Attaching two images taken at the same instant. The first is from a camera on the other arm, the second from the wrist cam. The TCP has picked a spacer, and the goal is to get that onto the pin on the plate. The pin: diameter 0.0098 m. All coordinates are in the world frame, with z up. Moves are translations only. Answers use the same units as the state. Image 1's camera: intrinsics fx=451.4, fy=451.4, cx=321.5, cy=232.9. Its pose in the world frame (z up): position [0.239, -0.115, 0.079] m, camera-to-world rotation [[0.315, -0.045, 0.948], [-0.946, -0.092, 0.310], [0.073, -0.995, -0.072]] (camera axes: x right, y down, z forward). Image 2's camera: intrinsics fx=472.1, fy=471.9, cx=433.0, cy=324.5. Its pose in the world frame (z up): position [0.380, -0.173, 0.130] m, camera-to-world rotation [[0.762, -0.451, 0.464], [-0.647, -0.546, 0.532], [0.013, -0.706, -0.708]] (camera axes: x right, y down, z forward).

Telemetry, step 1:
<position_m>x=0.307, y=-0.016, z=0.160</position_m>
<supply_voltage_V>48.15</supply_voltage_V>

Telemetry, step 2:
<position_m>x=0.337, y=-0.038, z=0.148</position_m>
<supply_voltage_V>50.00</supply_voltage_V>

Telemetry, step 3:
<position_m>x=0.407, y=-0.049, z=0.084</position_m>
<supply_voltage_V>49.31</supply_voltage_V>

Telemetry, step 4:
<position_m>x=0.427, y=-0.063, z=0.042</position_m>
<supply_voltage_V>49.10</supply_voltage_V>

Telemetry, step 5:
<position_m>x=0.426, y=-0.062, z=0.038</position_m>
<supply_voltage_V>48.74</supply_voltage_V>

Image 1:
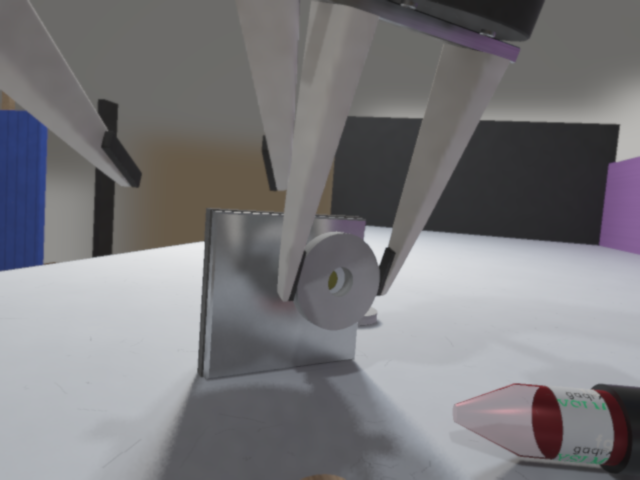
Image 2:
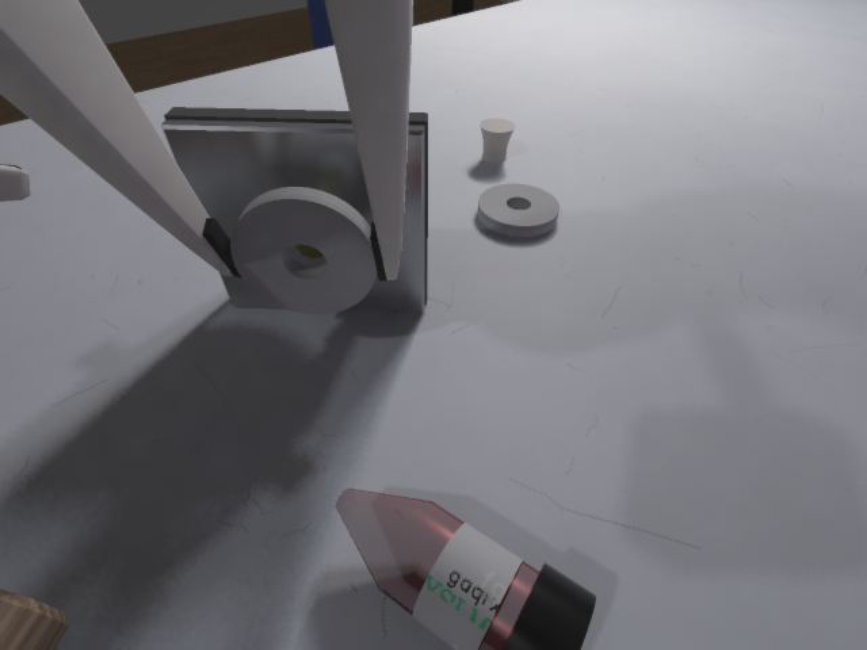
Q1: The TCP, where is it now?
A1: x=0.426, y=-0.062, z=0.038
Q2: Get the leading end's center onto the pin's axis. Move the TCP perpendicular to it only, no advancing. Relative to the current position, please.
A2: x=0.000, y=0.000, z=-0.001
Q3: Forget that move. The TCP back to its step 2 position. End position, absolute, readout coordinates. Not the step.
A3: x=0.337, y=-0.038, z=0.148
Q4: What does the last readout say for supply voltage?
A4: 48.74 V
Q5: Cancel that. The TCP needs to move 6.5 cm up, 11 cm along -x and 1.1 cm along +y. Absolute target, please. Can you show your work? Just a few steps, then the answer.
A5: Now at x=0.426, y=-0.062, z=0.038
Move by x=-0.110, y=0.011, z=0.065
x: 0.426 - 0.110 = 0.316
y: -0.062 + 0.011 = -0.051
z: 0.038 + 0.065 = 0.103
=> x=0.316, y=-0.051, z=0.103
